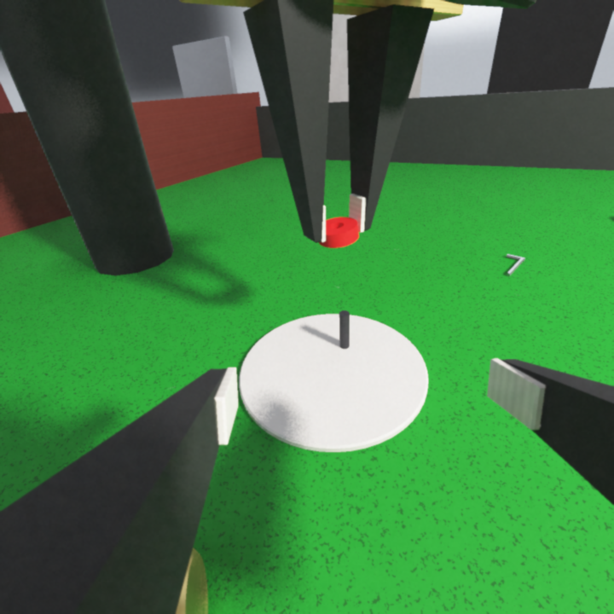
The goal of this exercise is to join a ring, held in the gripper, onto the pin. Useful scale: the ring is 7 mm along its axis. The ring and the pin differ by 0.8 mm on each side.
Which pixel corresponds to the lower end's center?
[338, 238]

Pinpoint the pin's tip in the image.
[344, 313]

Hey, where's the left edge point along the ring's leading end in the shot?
[318, 241]

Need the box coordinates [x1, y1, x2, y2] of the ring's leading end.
[318, 229, 358, 248]

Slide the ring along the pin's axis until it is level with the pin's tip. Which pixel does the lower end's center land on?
[339, 310]

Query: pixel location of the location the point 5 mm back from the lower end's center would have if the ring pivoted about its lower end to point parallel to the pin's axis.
[338, 229]

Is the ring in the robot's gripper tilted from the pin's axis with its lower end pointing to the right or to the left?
right

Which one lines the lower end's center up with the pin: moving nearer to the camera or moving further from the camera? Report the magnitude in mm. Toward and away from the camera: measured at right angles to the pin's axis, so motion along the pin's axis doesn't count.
nearer, 3 mm

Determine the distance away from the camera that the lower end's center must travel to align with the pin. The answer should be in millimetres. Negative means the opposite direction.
-3
